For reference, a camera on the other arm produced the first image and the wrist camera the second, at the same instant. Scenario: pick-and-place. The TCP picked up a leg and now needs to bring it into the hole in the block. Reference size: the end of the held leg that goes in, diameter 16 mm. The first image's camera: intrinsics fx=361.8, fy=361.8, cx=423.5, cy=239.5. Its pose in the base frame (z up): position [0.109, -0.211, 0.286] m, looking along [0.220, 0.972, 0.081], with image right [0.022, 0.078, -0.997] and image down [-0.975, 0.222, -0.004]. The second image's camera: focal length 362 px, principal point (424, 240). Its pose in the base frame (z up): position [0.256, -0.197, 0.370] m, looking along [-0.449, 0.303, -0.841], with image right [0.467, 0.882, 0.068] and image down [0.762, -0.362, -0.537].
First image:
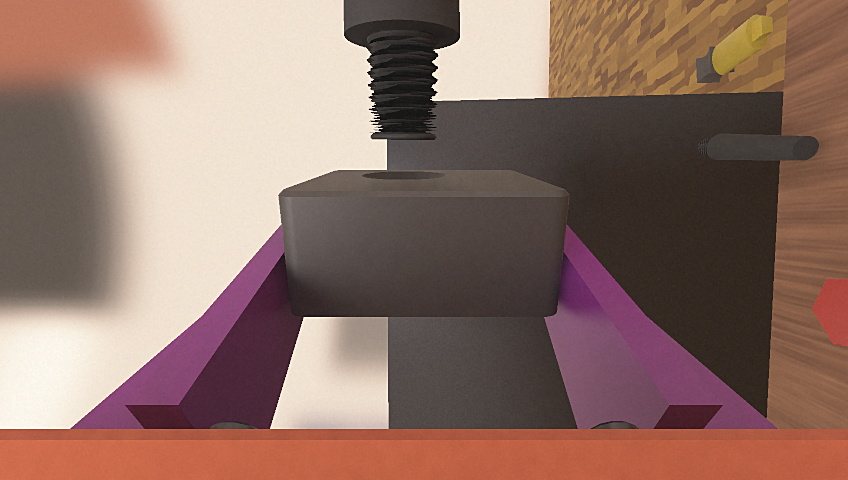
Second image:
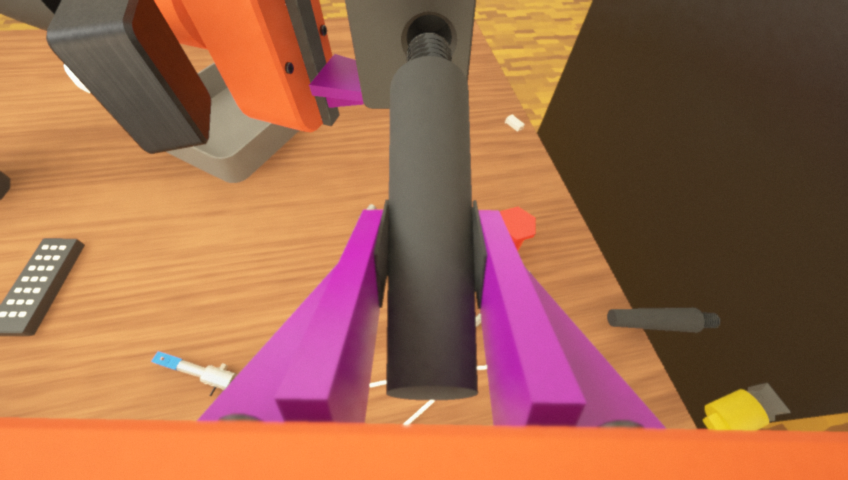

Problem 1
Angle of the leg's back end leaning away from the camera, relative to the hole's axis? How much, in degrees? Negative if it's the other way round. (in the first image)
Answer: 0
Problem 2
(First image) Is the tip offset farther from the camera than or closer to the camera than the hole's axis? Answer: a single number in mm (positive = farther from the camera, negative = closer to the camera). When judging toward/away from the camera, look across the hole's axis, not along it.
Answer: 0.0
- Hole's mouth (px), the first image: (404, 175)
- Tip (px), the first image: (403, 139)
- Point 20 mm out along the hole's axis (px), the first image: (403, 85)
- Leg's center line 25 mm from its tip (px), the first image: (402, 19)
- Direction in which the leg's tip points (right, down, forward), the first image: [0.00, 0.96, 0.26]
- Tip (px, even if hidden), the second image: (428, 54)
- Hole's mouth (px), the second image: (429, 41)
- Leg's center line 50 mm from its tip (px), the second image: (429, 159)
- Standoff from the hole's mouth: 8.2 mm
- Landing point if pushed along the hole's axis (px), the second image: (429, 41)
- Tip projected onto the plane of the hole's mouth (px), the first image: (404, 175)
